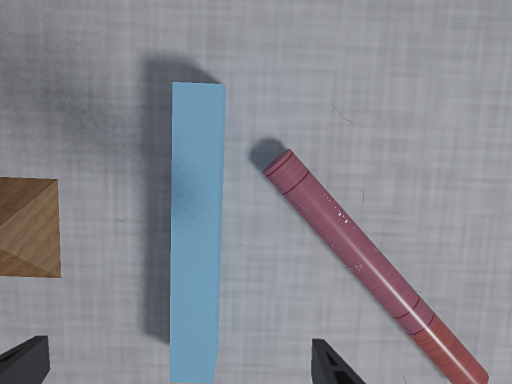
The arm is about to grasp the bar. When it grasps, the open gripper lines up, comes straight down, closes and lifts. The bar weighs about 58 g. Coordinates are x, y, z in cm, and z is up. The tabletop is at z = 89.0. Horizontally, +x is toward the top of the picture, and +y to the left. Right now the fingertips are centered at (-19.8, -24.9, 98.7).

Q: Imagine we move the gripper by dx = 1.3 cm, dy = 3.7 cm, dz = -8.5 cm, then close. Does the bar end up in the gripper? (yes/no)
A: no
